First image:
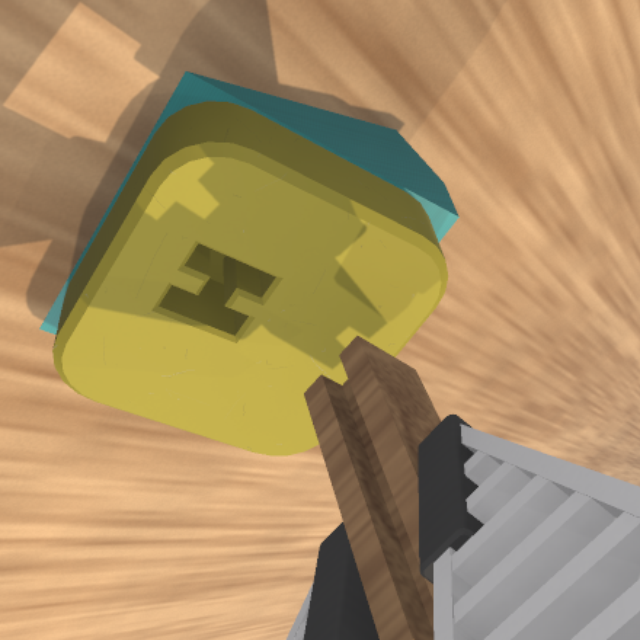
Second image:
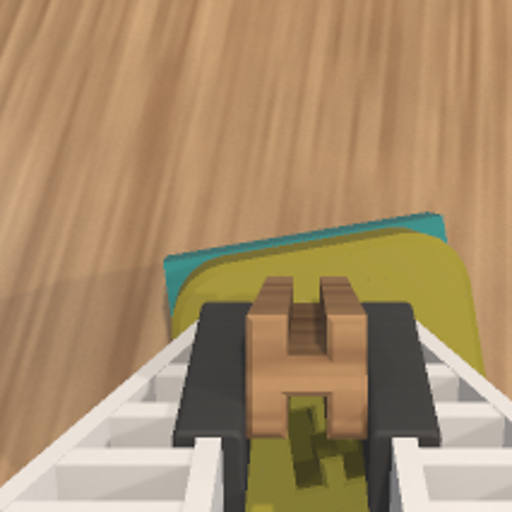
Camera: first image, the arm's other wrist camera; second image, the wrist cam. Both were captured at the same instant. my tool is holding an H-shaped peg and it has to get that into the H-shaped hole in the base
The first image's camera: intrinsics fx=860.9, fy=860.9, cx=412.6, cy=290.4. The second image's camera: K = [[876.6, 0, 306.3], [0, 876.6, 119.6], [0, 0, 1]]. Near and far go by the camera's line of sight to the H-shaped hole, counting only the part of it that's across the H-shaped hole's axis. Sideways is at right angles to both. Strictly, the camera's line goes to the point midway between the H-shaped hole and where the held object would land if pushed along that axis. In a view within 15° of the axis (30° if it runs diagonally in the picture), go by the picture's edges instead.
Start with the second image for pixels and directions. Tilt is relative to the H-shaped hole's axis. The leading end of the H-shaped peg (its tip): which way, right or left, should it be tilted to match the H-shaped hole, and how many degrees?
Left, 5°

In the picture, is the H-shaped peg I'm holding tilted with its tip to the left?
No

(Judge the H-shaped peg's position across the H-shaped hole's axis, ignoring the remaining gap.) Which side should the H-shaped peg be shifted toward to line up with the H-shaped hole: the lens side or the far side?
the far side

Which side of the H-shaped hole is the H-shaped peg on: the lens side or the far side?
the lens side

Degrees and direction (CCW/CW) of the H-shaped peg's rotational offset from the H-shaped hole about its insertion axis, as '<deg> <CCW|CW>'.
9 CW

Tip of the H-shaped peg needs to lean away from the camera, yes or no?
No

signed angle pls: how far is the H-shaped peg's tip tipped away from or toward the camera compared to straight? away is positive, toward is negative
+5°
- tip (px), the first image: [359, 378]
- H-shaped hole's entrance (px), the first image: [217, 294]
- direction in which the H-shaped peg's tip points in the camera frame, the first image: [-0.29, -0.53, 0.79]
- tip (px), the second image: [306, 316]
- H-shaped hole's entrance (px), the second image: [329, 445]
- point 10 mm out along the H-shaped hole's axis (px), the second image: [337, 463]
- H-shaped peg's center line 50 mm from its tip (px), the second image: [306, 369]
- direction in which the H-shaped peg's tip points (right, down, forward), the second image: [0.00, 0.09, 1.00]
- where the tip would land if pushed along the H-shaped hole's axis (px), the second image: [300, 307]
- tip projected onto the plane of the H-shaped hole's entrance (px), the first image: [352, 343]
